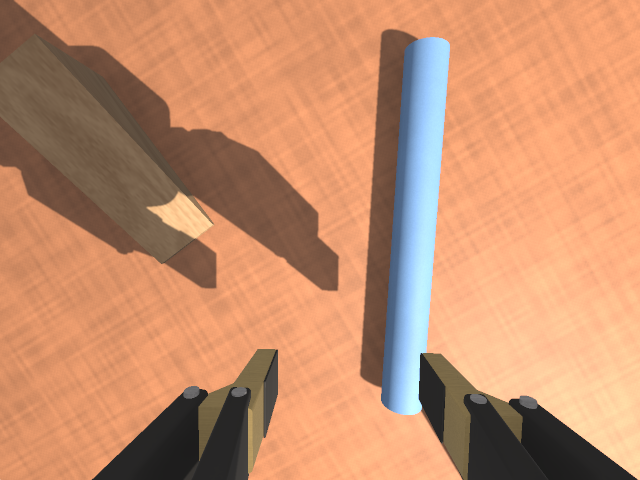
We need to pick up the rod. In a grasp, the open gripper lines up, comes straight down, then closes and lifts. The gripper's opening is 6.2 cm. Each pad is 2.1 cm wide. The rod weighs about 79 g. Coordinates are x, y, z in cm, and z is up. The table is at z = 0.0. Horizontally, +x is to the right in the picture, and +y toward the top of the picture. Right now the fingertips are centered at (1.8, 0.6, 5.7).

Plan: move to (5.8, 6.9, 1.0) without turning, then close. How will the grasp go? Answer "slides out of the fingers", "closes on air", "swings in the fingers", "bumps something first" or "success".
success

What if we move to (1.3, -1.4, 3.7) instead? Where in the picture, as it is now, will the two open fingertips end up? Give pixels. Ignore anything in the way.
(275, 391) and (396, 394)

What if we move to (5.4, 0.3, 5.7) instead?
(359, 380) and (502, 384)

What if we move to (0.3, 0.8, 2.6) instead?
(259, 341) and (373, 344)

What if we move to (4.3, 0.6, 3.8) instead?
(333, 354) and (458, 357)

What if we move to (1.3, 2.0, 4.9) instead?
(269, 335) and (402, 338)

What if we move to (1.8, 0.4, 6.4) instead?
(275, 387) and (424, 391)

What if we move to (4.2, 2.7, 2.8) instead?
(331, 308) and (449, 311)

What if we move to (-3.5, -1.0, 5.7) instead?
(160, 406) and (297, 410)
